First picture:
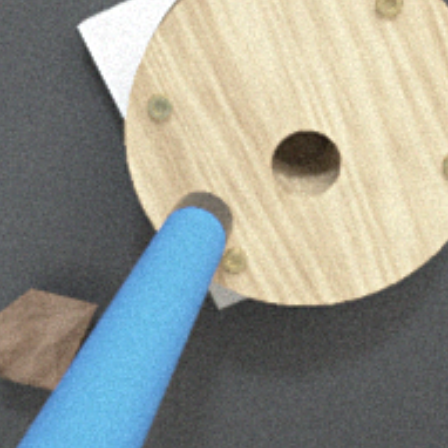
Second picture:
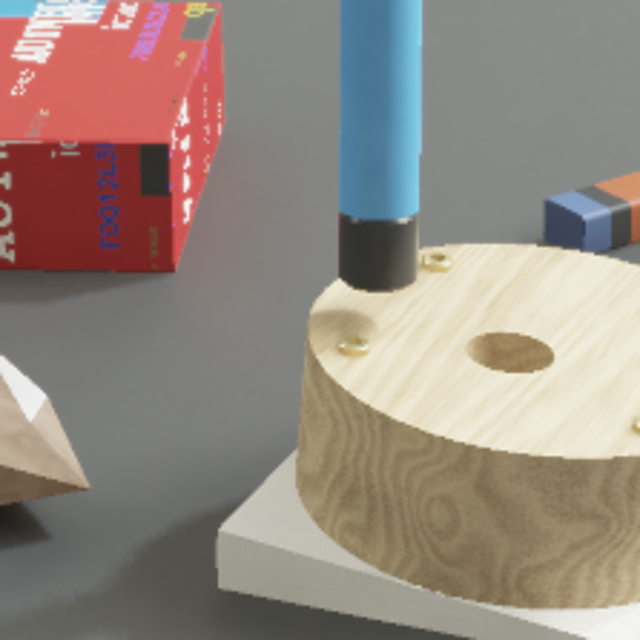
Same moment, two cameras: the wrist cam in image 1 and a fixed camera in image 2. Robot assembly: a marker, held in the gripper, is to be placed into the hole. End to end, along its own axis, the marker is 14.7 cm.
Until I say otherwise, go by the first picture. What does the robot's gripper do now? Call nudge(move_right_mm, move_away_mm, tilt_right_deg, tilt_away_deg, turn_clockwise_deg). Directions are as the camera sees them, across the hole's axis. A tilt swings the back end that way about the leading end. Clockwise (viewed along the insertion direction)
nudge(25.9, -9.1, 8, 2, 0)
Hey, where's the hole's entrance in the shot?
(306, 164)
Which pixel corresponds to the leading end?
(202, 220)
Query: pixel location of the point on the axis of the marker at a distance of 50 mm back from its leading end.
(161, 298)
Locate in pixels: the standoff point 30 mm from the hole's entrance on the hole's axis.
(317, 200)
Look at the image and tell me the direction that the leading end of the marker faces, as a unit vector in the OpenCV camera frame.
[0.13, -0.26, 0.96]
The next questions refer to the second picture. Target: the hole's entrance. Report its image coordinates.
(510, 352)
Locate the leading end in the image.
(378, 281)
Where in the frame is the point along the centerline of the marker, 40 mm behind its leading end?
(380, 76)
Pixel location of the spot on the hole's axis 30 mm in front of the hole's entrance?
(527, 207)
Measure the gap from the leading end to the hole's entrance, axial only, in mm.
7.7 mm
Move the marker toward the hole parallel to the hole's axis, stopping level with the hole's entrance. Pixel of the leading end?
(374, 317)
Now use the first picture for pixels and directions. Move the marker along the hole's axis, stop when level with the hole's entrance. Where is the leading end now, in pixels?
(203, 210)
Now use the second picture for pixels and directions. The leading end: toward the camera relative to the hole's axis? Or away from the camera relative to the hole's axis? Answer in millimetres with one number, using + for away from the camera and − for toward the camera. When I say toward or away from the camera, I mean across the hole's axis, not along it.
8.5
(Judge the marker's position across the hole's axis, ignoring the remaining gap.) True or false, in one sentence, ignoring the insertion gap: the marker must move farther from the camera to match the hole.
False, it must not move farther from the camera.
